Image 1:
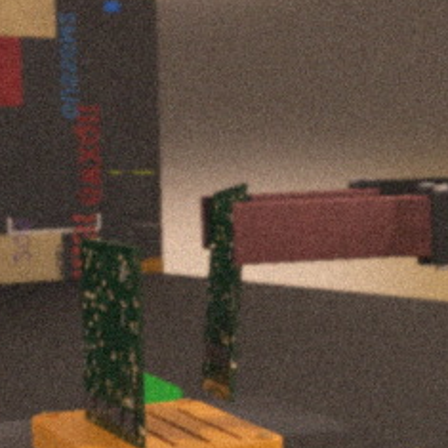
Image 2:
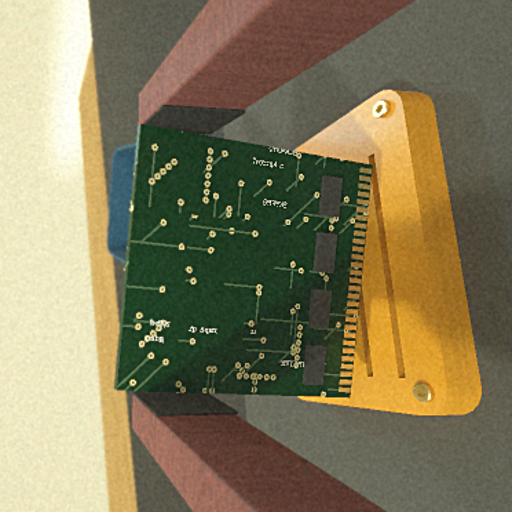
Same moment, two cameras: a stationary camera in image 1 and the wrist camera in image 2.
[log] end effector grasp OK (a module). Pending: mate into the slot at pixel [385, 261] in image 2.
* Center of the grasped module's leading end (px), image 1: x=216, y=395
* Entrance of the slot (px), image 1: x=207, y=423
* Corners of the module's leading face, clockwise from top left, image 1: x=201, y=388, x=206, y=388, x=233, y=403, x=228, y=403
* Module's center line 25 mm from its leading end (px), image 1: x=221, y=314
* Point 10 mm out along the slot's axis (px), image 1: x=207, y=391
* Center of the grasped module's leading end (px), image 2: x=359, y=281
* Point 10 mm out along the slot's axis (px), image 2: x=351, y=260
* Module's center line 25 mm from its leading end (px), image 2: x=276, y=272
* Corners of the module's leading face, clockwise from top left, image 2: x=367, y=169, x=373, y=168, x=351, y=394, x=345, y=392
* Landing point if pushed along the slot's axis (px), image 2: x=392, y=282
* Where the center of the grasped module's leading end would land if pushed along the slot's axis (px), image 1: x=217, y=425

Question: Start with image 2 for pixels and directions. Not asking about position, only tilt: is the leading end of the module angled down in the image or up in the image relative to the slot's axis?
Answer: Down

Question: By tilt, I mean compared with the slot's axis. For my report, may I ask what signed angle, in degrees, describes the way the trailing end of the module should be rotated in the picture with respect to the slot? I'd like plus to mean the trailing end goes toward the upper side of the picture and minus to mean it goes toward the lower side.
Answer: -4°

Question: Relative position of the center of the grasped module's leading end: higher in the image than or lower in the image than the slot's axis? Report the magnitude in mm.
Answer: 5.4 mm lower

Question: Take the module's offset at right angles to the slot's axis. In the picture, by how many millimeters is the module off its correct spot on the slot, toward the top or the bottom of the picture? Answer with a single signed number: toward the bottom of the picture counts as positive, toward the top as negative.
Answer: +5.4 mm

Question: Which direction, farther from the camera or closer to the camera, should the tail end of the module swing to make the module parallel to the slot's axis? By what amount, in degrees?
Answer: 6° farther

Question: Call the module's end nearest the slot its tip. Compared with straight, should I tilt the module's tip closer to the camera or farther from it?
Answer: Closer to the camera.

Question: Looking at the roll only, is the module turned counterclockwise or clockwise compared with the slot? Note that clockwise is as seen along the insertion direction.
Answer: Clockwise

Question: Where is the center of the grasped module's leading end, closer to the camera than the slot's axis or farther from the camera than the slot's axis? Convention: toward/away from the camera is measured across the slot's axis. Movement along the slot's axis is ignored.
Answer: Closer

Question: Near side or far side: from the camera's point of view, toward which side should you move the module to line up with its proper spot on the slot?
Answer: Far side

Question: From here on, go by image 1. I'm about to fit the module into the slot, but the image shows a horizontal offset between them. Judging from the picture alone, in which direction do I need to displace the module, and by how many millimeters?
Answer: Left, 2.9 mm.

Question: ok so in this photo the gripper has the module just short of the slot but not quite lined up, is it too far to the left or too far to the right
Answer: too far to the right
